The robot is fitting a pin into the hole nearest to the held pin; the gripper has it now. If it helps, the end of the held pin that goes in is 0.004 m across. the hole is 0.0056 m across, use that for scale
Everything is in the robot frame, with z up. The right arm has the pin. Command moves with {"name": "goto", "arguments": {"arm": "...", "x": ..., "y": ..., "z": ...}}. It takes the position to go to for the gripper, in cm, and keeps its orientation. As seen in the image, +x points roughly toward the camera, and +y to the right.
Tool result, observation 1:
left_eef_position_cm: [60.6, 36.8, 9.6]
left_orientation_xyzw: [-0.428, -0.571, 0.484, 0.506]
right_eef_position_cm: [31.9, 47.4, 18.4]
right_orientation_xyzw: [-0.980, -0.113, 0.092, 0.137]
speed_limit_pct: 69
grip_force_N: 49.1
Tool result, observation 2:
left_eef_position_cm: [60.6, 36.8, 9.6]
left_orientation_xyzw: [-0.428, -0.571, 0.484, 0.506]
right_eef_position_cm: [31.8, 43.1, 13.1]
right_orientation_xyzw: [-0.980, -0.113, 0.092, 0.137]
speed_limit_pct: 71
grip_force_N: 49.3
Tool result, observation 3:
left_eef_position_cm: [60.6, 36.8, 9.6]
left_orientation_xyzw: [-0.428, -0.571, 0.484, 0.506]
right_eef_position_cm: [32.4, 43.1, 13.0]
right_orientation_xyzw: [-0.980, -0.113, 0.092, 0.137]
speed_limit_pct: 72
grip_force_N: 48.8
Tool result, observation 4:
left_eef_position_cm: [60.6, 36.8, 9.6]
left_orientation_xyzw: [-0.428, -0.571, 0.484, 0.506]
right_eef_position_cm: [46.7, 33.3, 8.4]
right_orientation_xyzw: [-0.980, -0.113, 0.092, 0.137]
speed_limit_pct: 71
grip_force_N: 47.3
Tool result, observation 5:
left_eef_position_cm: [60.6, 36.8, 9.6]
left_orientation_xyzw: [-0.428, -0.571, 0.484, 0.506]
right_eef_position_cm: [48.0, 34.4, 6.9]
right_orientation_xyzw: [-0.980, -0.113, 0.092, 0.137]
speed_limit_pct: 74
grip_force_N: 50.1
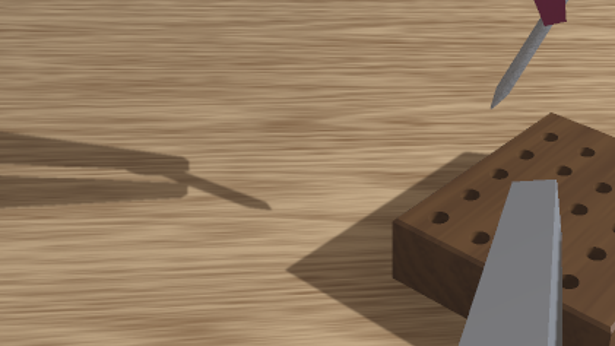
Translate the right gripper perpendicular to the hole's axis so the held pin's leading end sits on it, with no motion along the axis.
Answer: {"name": "goto", "arguments": {"arm": "right", "x": 47.9, "y": 34.7, "z": 6.9}}
